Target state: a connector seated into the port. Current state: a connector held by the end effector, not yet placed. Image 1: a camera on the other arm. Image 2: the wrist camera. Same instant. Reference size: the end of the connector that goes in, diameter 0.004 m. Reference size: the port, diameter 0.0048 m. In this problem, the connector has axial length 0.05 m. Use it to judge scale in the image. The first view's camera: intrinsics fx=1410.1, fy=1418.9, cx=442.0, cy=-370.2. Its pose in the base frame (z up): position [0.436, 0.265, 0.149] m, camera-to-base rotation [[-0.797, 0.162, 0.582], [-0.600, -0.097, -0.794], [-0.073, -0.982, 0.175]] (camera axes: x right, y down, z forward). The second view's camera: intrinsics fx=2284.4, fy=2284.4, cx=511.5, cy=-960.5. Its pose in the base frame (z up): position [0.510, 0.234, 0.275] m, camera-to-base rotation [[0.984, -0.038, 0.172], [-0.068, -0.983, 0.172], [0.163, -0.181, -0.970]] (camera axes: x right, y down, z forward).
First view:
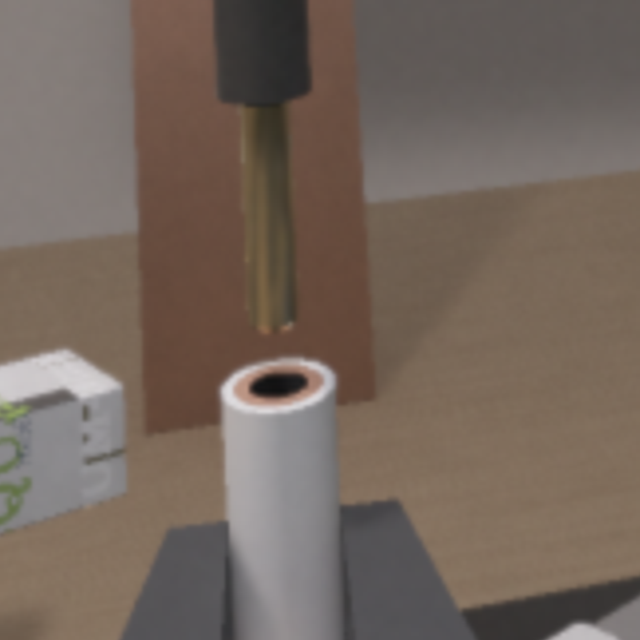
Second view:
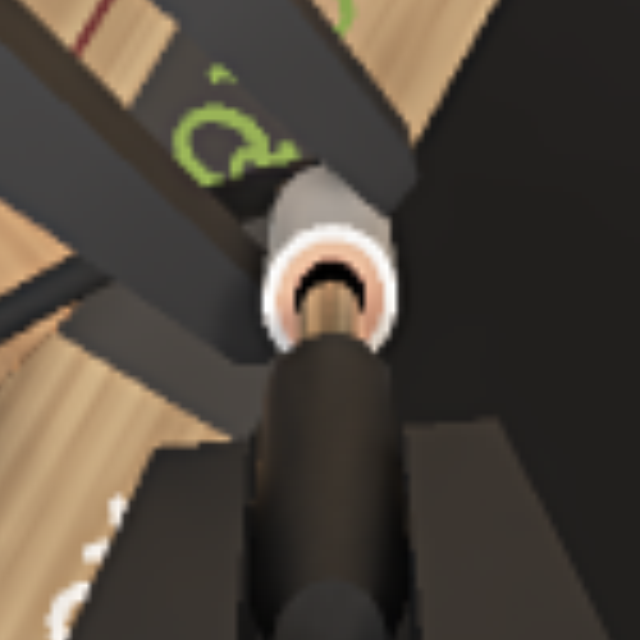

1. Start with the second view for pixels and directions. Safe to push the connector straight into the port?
Yes. It's lined up and straight, so push it straight in.
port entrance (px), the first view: [278, 385]
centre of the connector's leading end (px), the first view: [274, 325]
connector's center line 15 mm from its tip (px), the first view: [265, 131]
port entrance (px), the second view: [330, 298]
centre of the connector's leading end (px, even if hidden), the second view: [329, 314]
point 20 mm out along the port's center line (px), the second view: [330, 394]
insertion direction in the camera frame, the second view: [-0.08, 0.25, 0.96]
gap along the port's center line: 5 mm
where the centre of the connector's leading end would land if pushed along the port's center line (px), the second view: [329, 294]
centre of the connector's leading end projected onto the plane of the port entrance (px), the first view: [276, 386]
